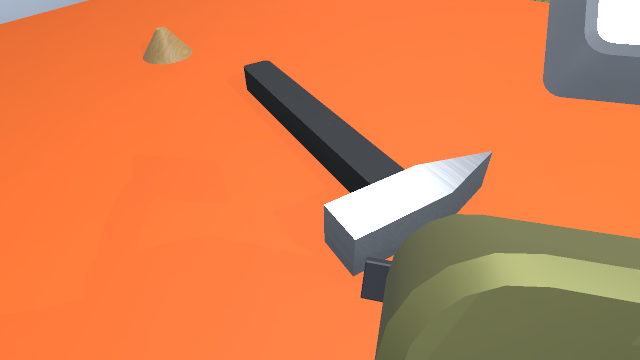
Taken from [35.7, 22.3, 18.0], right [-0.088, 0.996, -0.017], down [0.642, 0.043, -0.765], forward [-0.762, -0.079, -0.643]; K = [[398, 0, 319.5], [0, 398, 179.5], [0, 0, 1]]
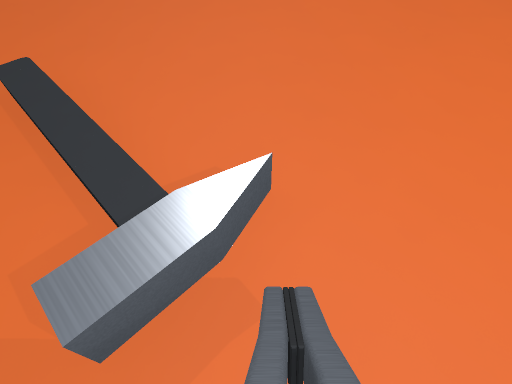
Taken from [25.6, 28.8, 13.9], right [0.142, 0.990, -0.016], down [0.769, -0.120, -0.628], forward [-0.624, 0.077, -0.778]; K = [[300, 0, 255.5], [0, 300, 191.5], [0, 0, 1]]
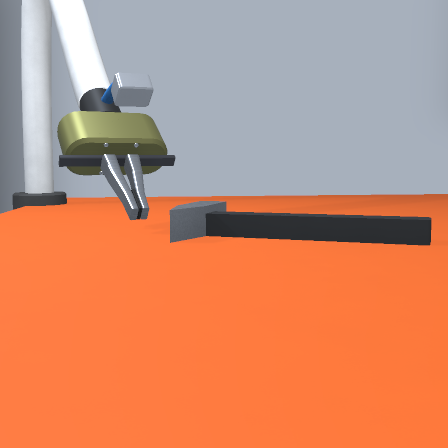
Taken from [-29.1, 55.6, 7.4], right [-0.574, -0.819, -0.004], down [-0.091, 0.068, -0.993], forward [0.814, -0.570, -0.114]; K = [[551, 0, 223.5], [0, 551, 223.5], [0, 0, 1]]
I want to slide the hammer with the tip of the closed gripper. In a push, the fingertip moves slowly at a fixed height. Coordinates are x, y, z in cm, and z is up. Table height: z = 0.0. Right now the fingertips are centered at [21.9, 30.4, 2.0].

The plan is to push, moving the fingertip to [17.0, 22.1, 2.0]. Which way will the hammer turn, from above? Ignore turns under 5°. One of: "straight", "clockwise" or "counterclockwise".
clockwise
